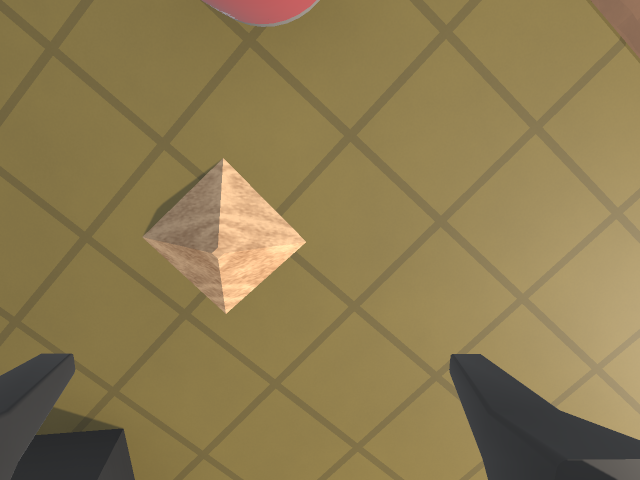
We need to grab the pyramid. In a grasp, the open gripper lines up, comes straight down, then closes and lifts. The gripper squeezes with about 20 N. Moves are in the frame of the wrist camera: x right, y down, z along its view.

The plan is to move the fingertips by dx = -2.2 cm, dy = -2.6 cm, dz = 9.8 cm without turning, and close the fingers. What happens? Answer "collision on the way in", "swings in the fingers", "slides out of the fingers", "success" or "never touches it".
slides out of the fingers

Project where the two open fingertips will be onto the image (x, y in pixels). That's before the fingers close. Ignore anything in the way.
(128, 245) and (339, 246)

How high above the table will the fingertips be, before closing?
1.0 cm

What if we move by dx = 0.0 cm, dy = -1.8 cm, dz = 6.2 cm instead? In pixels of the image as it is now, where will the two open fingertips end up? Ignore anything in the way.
(155, 269) and (407, 270)

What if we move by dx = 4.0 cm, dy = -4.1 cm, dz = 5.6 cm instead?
(270, 202) and (528, 204)

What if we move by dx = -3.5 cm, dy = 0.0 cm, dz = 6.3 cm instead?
(54, 321) and (306, 322)

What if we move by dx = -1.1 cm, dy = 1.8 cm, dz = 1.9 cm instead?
(65, 413) and (390, 413)
